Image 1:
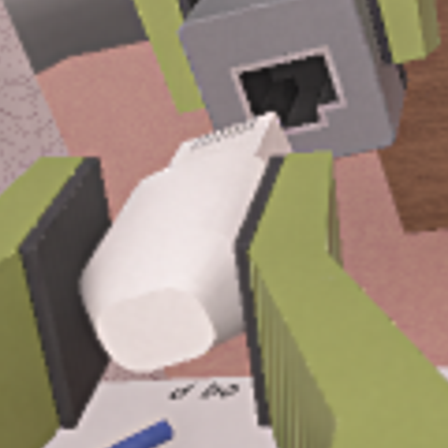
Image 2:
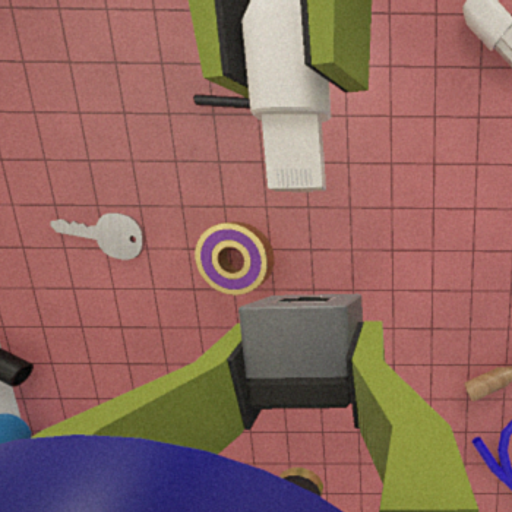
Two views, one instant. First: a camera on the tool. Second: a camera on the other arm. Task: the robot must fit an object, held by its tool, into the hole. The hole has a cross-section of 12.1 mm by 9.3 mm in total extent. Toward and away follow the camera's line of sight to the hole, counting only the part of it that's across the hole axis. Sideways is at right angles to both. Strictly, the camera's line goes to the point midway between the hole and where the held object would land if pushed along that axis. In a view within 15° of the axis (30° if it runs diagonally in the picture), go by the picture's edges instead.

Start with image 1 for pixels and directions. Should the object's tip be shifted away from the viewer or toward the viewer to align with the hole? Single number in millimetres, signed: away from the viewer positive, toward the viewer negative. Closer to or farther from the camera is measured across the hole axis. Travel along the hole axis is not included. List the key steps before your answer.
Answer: Image 1: tip at (240, 151), hole at (288, 87)
Image 2: tip at (298, 189), hole at (305, 299)
Let g be the gap along the axis, d the offset away from image 1's camera, and s the offset to the right in image 1
s ≈ -2.1 mm
In image 1 it looks 9.1 mm out along the axis: 0.4 g + 0.92 d + 0.01 s = 9.1
In image 2 it looks 24.5 mm out along the axis: 0.99 g + 0.06 d + 0.09 s = 24.5
Solving: g = 25.0 mm, d = -1.0 mm
=> 1.0
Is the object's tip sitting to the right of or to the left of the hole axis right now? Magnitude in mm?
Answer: Left, 2.1 mm
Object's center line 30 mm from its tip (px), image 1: (178, 281)
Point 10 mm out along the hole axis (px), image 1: (276, 115)
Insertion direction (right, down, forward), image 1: [0.02, -0.46, 0.89]
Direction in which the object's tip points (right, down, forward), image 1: [0.02, -0.46, 0.89]
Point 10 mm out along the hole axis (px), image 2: (301, 257)
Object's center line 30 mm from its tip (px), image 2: (286, 40)
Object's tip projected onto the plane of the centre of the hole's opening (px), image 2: (307, 300)
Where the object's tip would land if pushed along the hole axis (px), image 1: (276, 75)
